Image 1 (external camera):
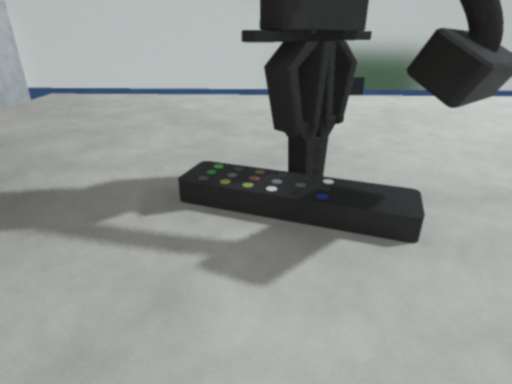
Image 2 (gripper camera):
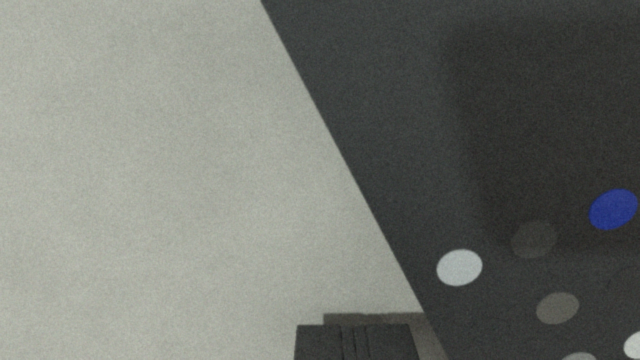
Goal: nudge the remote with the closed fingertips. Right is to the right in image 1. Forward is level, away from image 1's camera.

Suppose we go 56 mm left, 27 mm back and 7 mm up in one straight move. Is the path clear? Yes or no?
No
